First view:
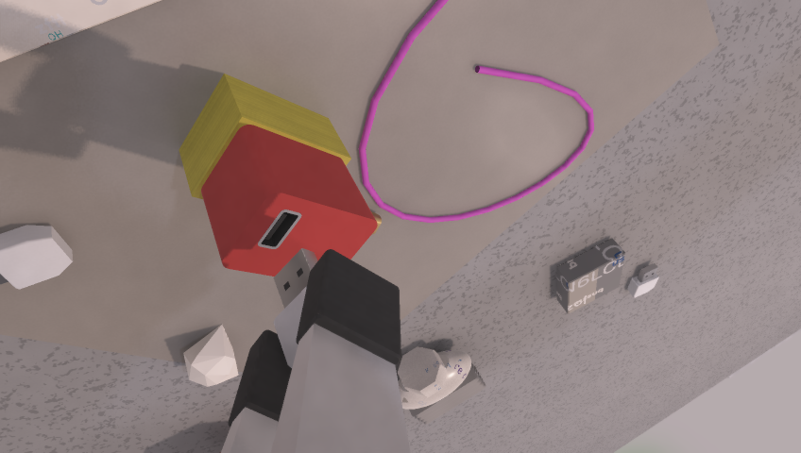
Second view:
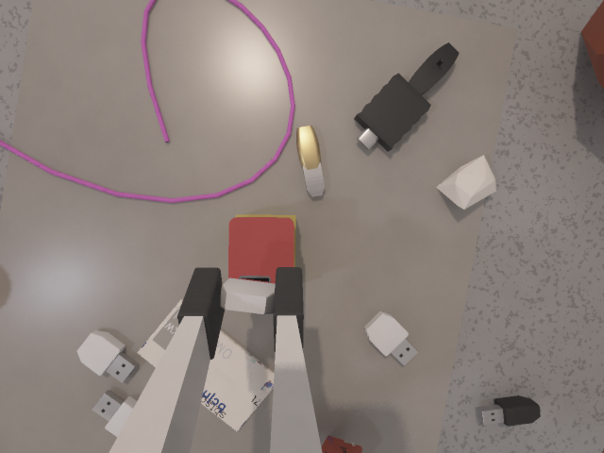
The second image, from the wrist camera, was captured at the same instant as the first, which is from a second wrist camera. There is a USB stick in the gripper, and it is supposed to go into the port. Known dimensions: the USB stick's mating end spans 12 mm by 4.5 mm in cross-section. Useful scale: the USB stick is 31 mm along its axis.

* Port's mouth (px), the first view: (279, 229)
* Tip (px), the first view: (293, 264)
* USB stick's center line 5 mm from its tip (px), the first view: (299, 279)
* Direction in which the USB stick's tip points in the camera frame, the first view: [-0.40, -0.69, 0.61]
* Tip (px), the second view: (254, 285)
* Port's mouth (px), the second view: (254, 283)
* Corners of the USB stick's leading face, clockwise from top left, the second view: (240, 278), (269, 282), (268, 292), (239, 289)
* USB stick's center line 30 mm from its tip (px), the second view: (246, 302)
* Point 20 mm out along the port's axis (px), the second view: (249, 292)
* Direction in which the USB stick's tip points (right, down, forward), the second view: [-0.03, -0.03, 1.00]
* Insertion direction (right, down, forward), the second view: [-0.03, -0.03, 1.00]
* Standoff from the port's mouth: 11.7 mm
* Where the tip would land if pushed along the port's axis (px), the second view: (257, 280)
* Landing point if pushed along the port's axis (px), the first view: (281, 233)

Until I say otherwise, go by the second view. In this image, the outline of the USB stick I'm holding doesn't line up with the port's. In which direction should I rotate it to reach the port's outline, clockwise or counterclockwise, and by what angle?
Counterclockwise, 7°.

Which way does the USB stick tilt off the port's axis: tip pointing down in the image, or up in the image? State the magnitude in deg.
0°

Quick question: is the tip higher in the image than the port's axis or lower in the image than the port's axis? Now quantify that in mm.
Higher, 1.1 mm

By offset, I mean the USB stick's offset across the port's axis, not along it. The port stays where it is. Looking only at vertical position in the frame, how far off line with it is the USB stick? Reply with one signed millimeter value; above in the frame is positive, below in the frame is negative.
+1.1 mm

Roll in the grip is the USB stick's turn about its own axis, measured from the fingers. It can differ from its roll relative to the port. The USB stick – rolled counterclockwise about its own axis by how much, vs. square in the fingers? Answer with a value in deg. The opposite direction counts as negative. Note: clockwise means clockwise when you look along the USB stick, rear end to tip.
-8

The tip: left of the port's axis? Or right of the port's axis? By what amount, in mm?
Right, 1.1 mm

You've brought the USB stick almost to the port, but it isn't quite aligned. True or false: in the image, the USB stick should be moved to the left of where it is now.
True
